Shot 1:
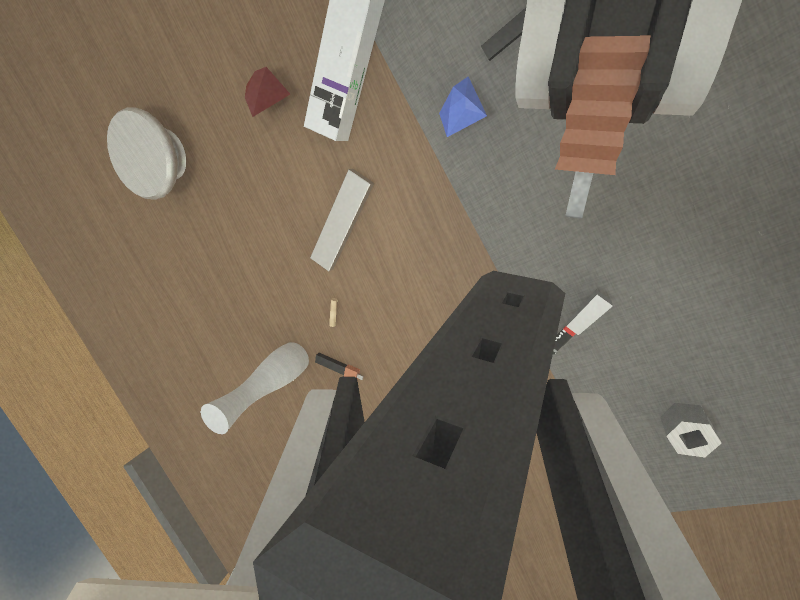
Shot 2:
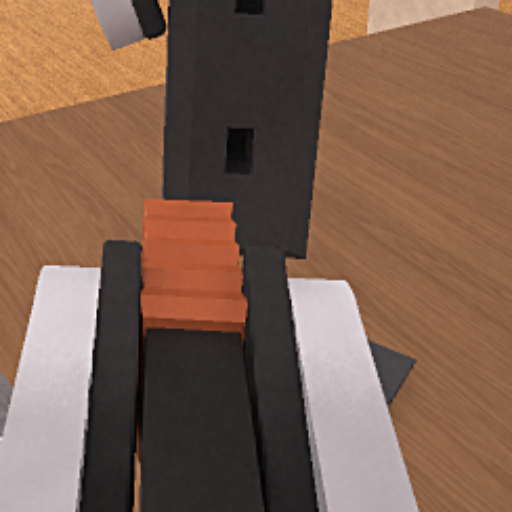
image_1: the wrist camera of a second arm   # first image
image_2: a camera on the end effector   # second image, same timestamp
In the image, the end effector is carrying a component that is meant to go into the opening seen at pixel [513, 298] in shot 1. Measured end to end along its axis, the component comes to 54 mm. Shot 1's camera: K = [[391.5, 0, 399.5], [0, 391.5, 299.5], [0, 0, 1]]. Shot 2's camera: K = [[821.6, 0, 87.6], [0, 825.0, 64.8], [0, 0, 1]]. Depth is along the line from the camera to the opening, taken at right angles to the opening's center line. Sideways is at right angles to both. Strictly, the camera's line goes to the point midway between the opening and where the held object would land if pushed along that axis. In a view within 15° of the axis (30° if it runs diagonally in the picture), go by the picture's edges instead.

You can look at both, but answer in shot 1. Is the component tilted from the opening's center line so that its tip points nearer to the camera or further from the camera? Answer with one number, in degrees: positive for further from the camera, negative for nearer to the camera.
0

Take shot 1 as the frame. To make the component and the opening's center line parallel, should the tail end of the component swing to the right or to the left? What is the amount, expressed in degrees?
0°

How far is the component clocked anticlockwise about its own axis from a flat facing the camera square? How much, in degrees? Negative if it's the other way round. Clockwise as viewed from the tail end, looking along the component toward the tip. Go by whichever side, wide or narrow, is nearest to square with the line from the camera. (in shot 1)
-1
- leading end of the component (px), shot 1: x=574, y=214
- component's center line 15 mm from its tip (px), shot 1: x=604, y=89
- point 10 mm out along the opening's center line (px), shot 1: x=525, y=235
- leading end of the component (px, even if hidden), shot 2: x=183, y=228
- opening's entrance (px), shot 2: x=239, y=152
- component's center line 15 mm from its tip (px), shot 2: x=187, y=347
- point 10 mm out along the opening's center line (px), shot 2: x=249, y=203
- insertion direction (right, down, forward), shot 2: [0.09, -0.34, 0.94]
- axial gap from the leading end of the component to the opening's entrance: 1.4 cm
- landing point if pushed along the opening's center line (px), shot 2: x=180, y=156
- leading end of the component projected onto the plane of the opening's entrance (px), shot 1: x=552, y=305

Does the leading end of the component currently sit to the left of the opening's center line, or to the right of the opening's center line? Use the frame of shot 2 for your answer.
left
